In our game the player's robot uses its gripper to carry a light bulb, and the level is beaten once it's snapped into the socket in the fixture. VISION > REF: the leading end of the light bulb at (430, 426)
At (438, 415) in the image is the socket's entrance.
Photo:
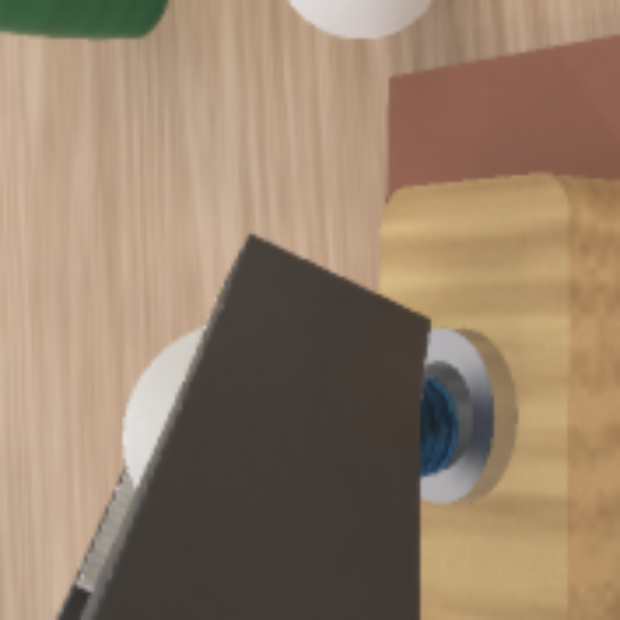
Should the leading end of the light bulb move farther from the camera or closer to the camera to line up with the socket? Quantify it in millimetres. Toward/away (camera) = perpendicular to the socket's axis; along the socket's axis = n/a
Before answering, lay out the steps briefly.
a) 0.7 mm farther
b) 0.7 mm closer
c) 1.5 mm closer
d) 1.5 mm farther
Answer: Leading end at (430, 426), socket at (438, 415)
Gap along the axis ≈ 2.5 mm
Pushed straight in, it lands at (446, 426)
Its miss has a component of 7.8 px closer to the camera
Scale that way ≈ 5.13 px/mm
Offset = 7.8 / 5.13 = 1.5 mm
=> d
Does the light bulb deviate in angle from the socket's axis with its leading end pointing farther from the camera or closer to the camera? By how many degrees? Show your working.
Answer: Leading end at (430, 426)
30 mm back along its center line: (212, 434)
If it were straight, that would be at (212, 433)
The difference has a component of 0.5 px farther from the camera
At about 4.84 px/mm, that's 0.5 / 4.84 = 0.1 mm
Its rear end leans asin(0.1 / 30) = 0° that way
=> 0°
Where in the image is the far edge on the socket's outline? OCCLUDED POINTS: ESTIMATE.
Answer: (406, 416)
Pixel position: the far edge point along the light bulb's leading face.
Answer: (401, 427)
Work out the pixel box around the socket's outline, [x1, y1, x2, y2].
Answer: [406, 361, 472, 470]
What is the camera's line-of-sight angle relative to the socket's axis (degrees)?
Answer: 52°
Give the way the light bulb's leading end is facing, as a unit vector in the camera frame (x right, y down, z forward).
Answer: [0.74, 0.08, 0.67]
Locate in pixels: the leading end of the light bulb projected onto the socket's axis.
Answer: (422, 415)
